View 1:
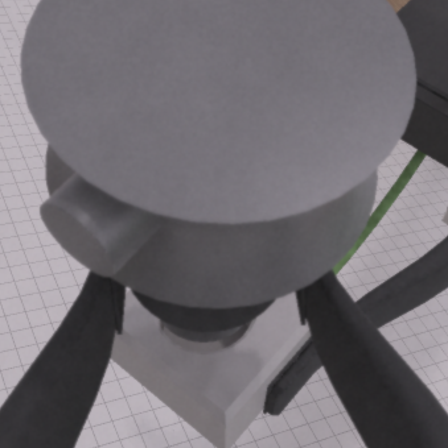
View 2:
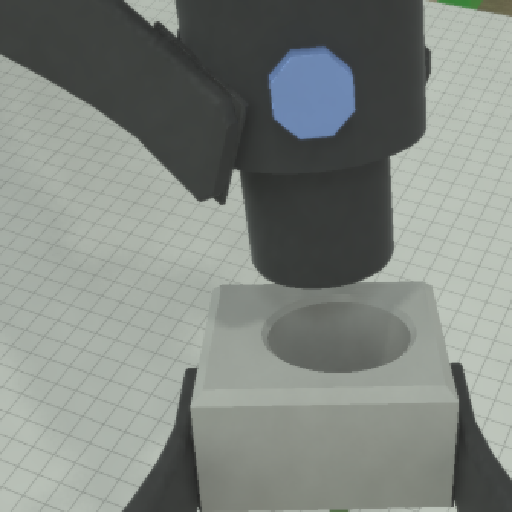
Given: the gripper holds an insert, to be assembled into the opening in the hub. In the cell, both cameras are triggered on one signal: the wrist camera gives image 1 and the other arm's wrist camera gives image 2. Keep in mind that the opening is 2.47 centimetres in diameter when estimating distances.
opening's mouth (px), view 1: [205, 305]
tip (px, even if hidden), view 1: [203, 296]
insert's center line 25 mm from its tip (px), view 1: [207, 246]
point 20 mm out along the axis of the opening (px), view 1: [204, 265]
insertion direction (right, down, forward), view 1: [-0.02, 0.56, 0.83]
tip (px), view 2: [323, 257]
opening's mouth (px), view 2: [339, 330]
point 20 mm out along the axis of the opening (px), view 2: [338, 223]
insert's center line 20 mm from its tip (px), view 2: [312, 141]
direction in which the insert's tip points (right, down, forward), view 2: [0.07, 0.85, 0.53]
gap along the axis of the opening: 12.3 mm
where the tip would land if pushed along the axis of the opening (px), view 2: [324, 321]
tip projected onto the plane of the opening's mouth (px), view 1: [203, 319]
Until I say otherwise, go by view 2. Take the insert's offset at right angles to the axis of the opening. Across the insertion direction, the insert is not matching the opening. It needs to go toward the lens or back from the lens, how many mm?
Toward the lens, 3.3 mm.
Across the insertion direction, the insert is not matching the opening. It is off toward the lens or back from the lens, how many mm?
Back from the lens, 3.3 mm.
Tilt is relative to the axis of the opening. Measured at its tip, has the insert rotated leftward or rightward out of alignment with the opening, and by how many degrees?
Rightward, 3.8°
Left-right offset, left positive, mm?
2.5 mm
